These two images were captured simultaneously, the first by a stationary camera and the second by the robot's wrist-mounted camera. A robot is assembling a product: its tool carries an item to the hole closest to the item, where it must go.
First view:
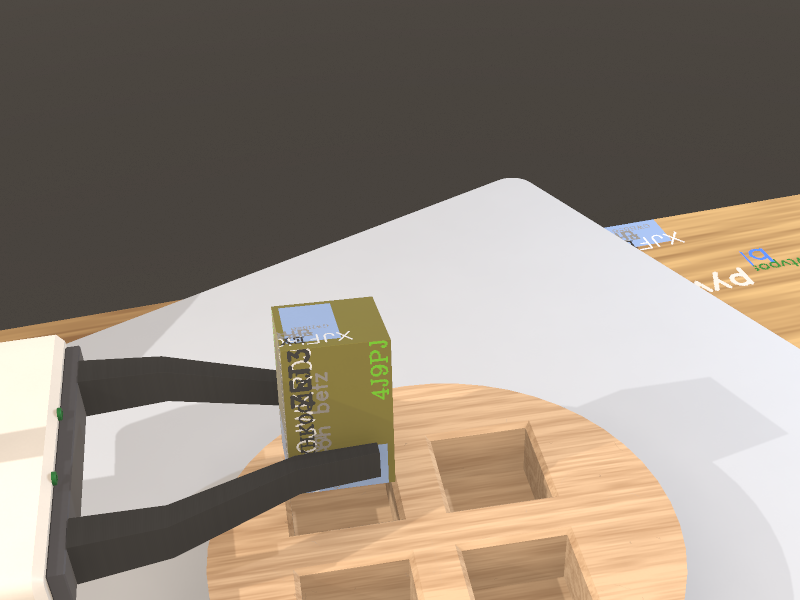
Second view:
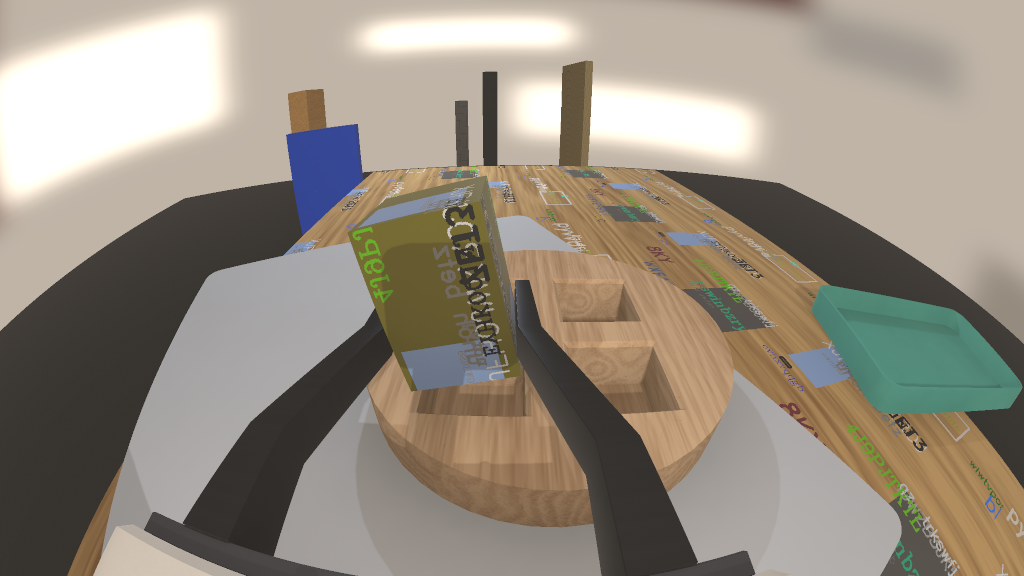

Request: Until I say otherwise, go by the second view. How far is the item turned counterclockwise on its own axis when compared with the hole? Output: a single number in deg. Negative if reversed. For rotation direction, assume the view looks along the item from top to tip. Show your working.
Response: Across its tip, its midline runs from x=420, y=358 to x=519, y=342
Matched to the hole, that would run from x=421, y=357 to x=519, y=343
So it's rolled about 2° counterclockwise
Answer: 2

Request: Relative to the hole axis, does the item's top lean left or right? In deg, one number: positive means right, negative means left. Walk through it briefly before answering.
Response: Tip at x=468, y=350
50 mm back along its center line: x=430, y=224
If it were straight, that would be at x=460, y=223
The difference has a component of 30.7 px left
At about 3.18 px/mm, that's 30.7 / 3.18 = 9.7 mm
Its top leans asin(9.7 / 50) = 11° that way, so its tip points right
Answer: -11

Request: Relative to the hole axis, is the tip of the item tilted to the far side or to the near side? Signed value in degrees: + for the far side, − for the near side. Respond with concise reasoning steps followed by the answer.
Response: If it were straight, the item would be seen about 51° from end-on
It's seen about 56° from end-on
Its top leans 56 - 51 = 5° to the far side, so its tip points to the near side
Answer: -5
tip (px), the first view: x=336, y=460
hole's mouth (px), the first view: x=340, y=486
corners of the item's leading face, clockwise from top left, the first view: x=281, y=441, x=377, y=429, x=395, y=481, x=291, y=495
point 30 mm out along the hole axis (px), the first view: x=335, y=428
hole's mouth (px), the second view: x=474, y=374
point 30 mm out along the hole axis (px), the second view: x=470, y=310
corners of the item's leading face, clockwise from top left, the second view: x=428, y=331, x=517, y=315, x=521, y=376, x=411, y=391
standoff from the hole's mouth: 12.3 mm
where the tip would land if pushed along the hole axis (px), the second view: x=470, y=375
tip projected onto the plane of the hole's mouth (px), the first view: x=338, y=483

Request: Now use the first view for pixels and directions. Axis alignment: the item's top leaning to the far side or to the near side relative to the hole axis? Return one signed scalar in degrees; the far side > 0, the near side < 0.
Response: 12

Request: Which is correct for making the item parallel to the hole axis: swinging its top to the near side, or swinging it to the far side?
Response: near side
